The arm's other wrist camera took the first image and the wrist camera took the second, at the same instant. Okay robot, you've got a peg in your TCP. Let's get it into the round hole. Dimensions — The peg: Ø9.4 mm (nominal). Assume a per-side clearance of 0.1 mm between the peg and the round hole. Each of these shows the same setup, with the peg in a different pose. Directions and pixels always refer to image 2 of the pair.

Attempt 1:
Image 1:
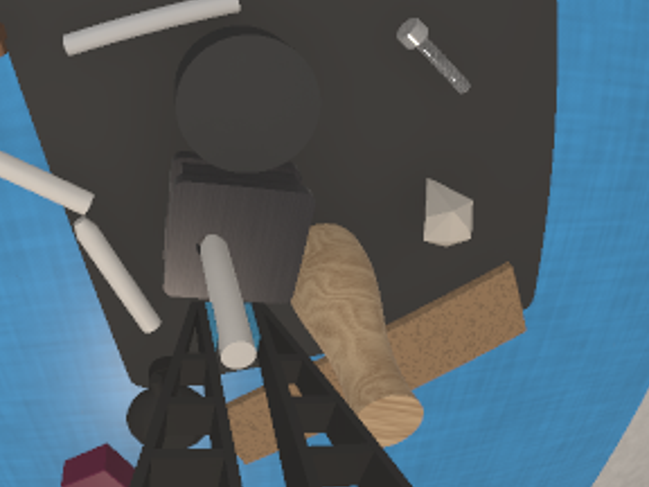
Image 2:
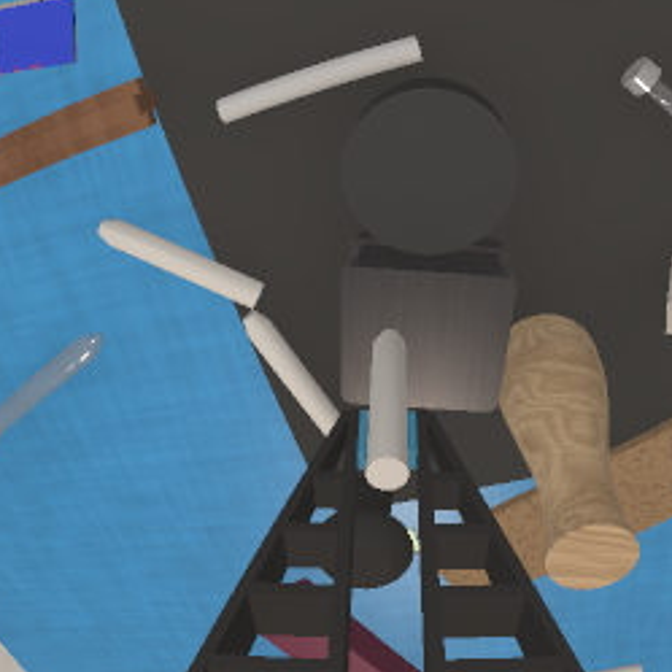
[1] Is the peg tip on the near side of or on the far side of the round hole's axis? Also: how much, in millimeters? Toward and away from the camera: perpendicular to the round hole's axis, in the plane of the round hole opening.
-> Near side, 5 mm

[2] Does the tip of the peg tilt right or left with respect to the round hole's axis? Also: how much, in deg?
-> Left, 2°

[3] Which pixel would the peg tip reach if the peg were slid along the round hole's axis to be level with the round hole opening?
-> [390, 328]

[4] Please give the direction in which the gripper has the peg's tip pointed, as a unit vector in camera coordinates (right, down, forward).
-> [-0.06, -0.62, 0.78]

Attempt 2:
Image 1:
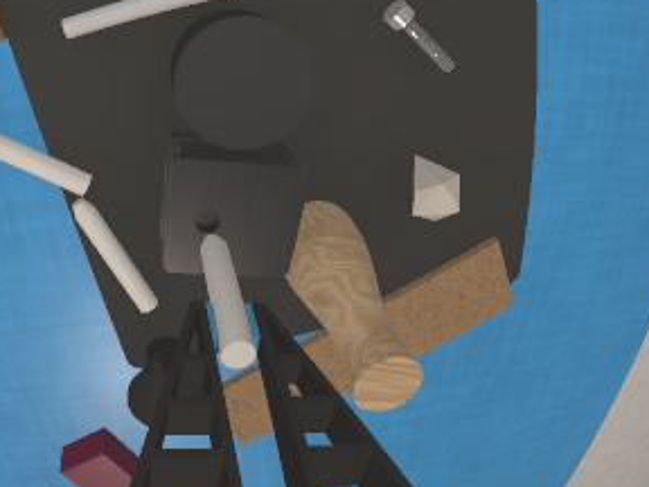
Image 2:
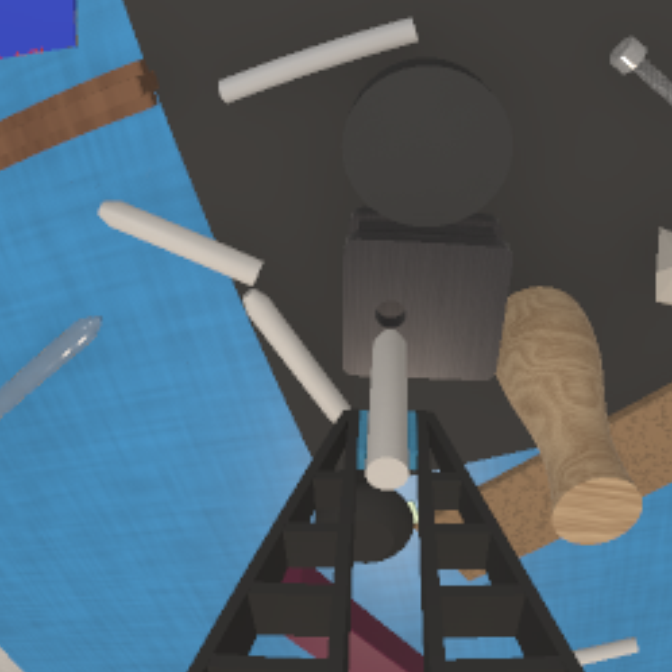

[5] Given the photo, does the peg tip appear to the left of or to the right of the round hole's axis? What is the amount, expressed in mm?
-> 0 mm

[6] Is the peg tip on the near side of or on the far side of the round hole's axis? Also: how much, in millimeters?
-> 0 mm

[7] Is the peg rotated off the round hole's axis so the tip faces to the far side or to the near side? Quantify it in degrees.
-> 0°

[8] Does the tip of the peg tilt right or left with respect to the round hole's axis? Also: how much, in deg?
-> 0°

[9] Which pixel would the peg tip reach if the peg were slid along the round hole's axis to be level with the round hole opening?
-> [390, 314]

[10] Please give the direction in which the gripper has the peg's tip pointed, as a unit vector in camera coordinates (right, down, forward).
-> [-0.06, -0.62, 0.79]

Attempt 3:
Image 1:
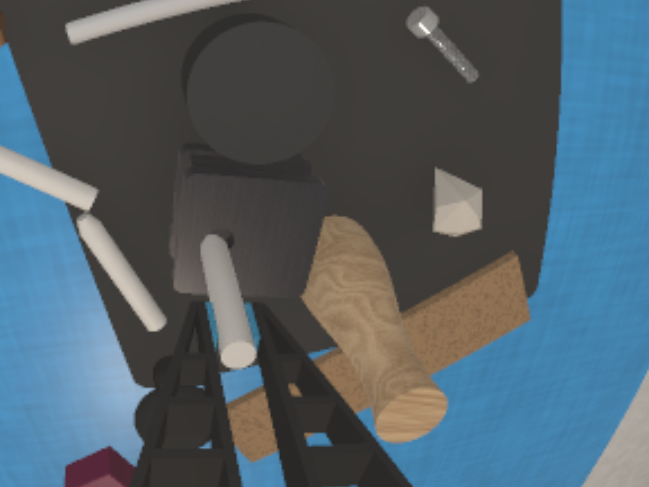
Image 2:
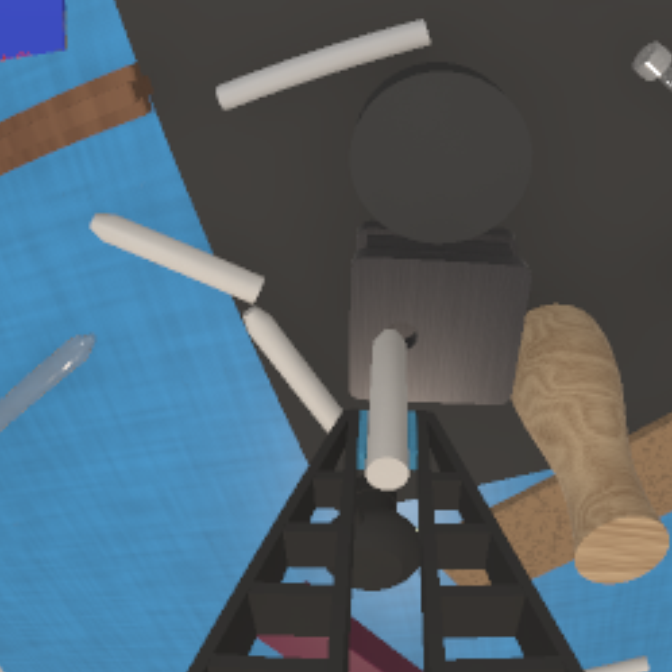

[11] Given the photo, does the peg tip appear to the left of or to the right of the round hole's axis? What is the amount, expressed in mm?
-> Left, 3 mm

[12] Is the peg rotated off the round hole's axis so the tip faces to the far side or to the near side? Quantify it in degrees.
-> 0°

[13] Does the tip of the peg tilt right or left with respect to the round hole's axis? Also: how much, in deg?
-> 0°

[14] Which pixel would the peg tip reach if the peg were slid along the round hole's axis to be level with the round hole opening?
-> [389, 336]

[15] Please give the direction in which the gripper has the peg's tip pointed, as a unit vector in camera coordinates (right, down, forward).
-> [-0.06, -0.62, 0.78]

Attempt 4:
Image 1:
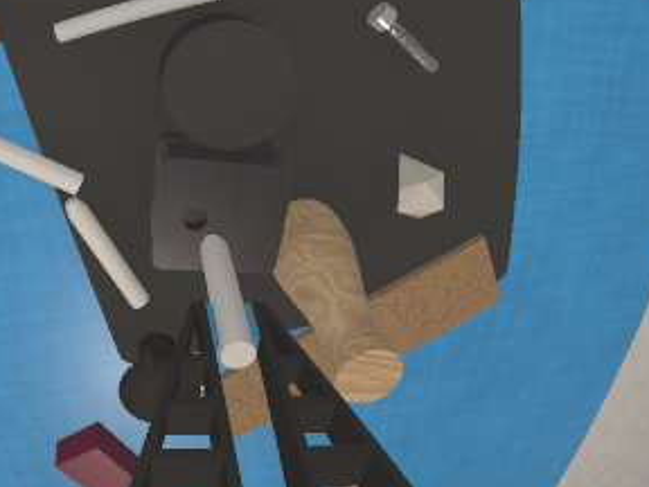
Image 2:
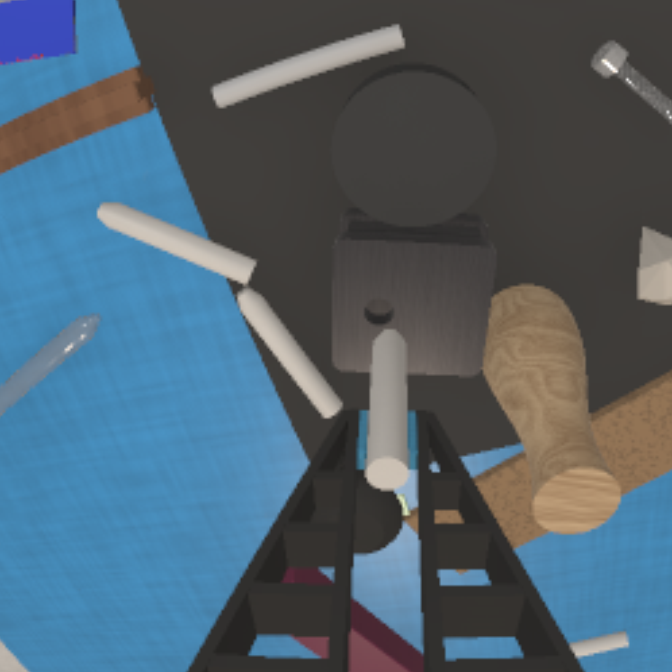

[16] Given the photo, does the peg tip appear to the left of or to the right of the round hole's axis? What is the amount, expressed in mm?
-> Right, 4 mm

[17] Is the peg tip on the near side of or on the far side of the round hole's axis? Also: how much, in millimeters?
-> Near side, 3 mm

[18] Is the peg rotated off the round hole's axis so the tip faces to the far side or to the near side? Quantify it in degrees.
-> 0°

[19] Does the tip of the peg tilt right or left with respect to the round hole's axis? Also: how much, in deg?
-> 0°

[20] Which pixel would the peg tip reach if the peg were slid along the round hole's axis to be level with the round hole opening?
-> [390, 304]

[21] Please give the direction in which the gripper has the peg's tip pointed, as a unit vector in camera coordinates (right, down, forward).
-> [-0.06, -0.62, 0.78]

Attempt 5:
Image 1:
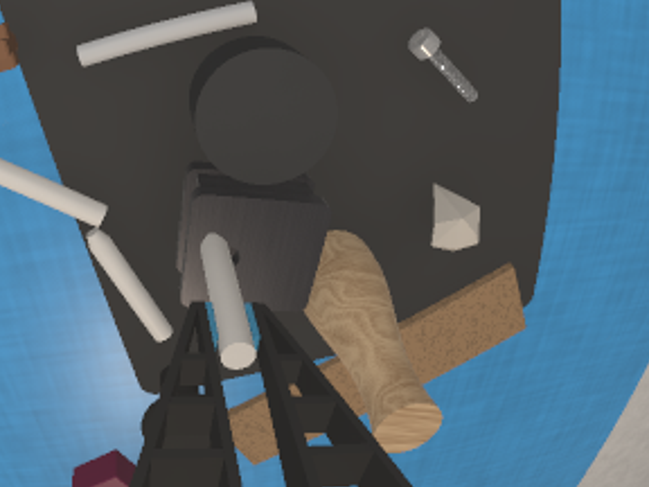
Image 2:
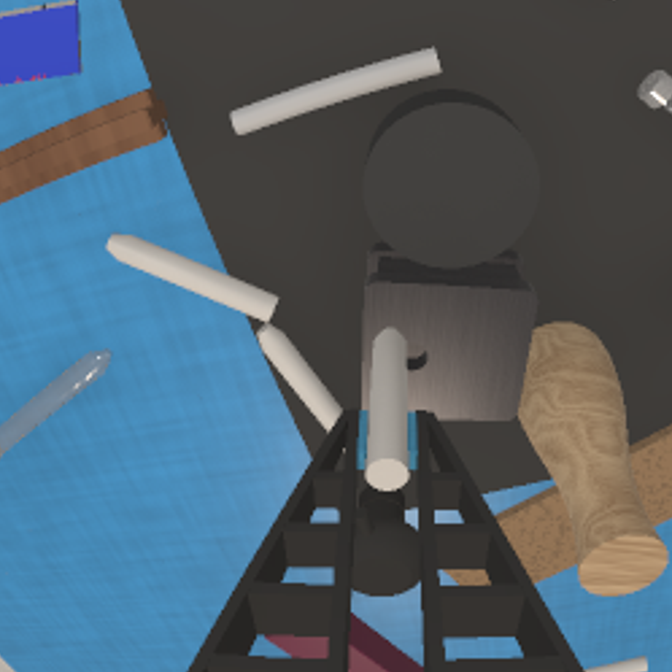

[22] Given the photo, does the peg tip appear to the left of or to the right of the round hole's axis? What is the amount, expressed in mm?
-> Left, 6 mm

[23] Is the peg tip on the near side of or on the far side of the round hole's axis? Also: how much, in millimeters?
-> Near side, 9 mm

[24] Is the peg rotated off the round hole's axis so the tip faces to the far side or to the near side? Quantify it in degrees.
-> 0°

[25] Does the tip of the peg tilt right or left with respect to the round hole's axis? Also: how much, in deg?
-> 0°

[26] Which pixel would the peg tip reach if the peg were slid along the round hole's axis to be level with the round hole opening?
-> [390, 330]

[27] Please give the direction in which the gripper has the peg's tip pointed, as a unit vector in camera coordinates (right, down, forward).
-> [-0.05, -0.63, 0.78]
